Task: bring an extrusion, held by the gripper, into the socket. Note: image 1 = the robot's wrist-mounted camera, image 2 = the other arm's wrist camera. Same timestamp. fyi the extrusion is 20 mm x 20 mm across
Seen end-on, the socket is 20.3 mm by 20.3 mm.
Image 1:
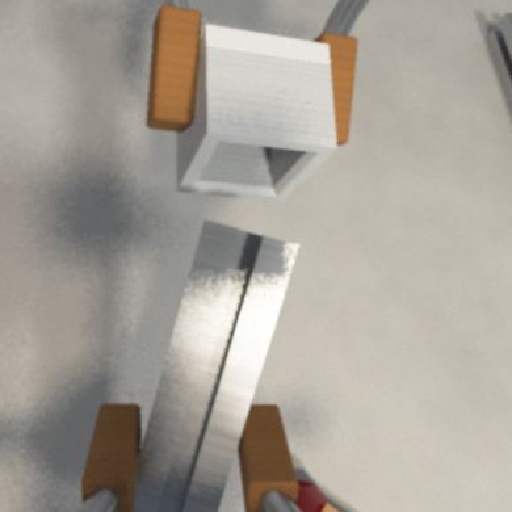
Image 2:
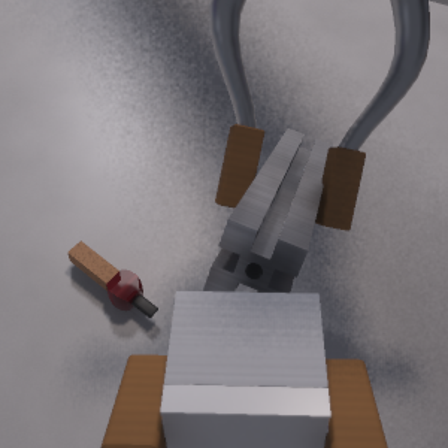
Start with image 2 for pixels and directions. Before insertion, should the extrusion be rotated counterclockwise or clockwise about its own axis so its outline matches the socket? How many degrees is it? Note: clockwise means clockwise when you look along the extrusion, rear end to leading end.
clockwise, 16°
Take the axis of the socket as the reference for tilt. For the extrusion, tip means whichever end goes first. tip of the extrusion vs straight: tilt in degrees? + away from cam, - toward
-25°
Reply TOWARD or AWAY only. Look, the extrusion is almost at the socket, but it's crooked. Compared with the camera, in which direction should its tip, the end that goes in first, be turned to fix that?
AWAY
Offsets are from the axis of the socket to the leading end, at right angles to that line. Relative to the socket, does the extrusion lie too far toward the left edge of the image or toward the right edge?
It lies too far toward the right edge.
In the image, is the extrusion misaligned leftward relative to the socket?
No
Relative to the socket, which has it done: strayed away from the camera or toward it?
toward
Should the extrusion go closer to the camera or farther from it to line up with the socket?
Farther
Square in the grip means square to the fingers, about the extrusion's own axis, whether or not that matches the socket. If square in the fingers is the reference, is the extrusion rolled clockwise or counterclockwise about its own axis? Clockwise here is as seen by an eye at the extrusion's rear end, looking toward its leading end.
counterclockwise
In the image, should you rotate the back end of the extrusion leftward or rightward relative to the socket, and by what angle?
Leftward, 10°
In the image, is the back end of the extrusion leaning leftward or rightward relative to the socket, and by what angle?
Rightward, 10°
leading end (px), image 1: (249, 232)
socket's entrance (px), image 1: (249, 171)
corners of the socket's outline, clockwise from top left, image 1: (221, 145), (309, 155), (273, 193), (197, 186)
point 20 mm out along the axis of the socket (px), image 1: (252, 251)
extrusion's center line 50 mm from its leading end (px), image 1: (190, 437)
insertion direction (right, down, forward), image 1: [0.01, -0.97, 0.25]
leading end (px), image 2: (253, 271)
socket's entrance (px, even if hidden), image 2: (246, 334)
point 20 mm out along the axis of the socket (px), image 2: (247, 265)
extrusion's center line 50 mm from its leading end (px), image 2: (281, 206)
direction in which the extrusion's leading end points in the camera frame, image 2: [-0.20, 0.29, -0.94]
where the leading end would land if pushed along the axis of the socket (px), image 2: (253, 328)
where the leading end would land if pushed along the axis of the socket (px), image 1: (247, 166)
